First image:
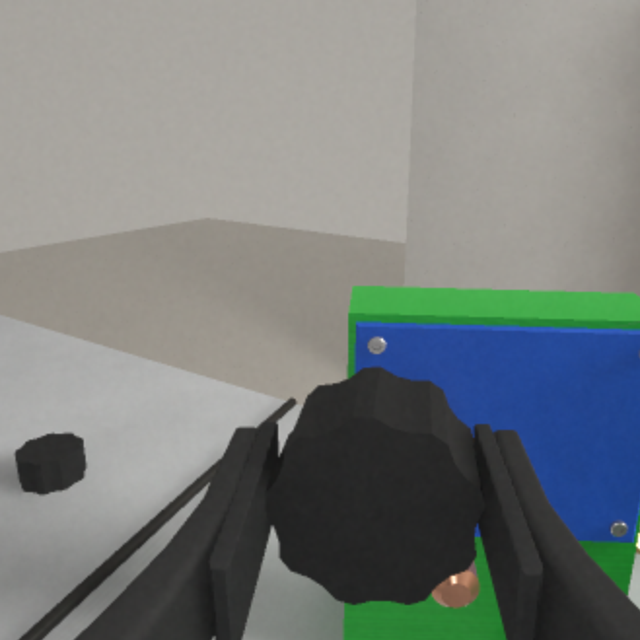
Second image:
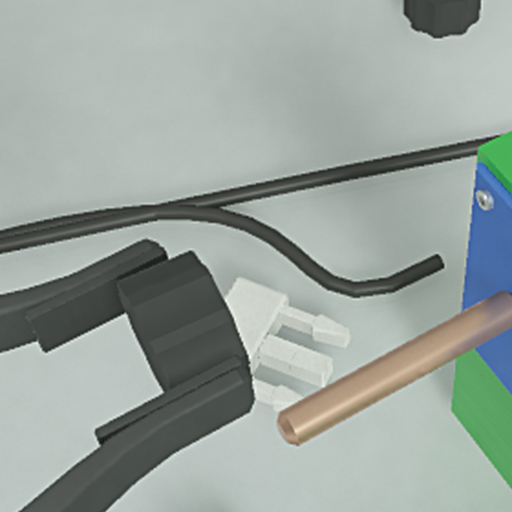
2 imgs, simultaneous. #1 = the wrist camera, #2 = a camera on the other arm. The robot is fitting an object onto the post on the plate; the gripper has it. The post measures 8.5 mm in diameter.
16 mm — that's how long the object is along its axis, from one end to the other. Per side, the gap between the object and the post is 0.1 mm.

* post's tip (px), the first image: (456, 595)
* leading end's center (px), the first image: (380, 452)
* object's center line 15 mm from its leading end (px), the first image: (372, 515)
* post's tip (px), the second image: (281, 432)
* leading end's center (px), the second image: (221, 317)
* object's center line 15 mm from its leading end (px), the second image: (150, 349)
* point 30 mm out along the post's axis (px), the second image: (154, 502)
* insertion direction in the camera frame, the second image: [0.85, -0.47, 0.25]
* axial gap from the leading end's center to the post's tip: 3.0 mm
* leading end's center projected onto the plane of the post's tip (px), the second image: (235, 310)
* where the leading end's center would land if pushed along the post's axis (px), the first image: (380, 442)
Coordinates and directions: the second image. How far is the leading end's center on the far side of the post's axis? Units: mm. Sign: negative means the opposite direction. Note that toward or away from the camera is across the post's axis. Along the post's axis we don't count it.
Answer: -18.0
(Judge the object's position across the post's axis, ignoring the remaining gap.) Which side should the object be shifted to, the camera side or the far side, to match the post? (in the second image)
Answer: The far side, 18.0 mm.
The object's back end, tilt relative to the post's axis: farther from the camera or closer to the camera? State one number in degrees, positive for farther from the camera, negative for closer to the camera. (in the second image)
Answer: 2.2
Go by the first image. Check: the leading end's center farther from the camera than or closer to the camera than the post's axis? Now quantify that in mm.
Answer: closer, 30.3 mm
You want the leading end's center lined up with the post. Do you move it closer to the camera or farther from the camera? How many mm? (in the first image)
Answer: farther, 30.3 mm
